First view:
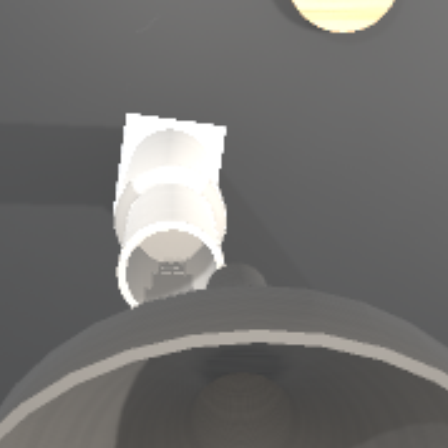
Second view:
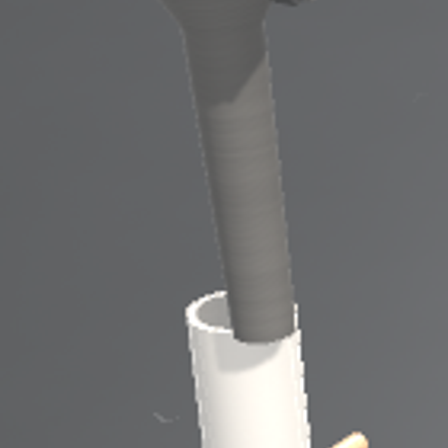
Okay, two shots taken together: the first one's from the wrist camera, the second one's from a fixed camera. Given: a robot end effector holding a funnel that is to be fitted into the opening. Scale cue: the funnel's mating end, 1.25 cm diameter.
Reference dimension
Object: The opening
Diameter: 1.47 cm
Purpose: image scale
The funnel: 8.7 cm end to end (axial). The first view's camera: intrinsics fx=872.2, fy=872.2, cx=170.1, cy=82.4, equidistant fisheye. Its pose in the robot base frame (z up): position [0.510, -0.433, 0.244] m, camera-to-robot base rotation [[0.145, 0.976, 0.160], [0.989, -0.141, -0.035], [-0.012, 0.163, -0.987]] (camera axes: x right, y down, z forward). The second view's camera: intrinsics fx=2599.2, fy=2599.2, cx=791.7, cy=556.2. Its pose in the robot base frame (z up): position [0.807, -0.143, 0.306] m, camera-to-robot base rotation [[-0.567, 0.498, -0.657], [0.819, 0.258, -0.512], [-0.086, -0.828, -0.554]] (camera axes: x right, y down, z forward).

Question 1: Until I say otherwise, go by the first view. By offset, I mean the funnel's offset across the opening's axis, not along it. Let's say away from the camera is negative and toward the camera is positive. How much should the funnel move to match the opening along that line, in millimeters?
+4.7 mm
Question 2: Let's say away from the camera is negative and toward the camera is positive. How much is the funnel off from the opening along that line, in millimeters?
-4.7 mm
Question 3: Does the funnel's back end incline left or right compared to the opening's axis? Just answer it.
Left
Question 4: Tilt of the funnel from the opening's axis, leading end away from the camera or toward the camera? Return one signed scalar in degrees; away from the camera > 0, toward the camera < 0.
1
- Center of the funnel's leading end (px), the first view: x=236, y=292
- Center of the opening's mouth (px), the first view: x=171, y=273
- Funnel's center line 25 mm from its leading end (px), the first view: x=238, y=343
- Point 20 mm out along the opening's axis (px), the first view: x=172, y=311
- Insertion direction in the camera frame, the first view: [0.00, -0.05, 1.00]
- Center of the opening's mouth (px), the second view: x=241, y=310
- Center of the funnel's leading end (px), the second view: x=264, y=332
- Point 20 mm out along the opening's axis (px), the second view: x=228, y=194
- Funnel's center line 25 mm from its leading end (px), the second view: x=244, y=181
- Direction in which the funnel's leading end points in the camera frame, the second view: [0.04, 0.89, 0.45]
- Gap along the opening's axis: 0.5 mm
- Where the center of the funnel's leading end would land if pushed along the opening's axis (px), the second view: x=265, y=334
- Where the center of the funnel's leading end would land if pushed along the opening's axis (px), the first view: x=236, y=291
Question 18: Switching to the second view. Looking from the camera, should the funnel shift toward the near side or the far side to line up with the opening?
Far side
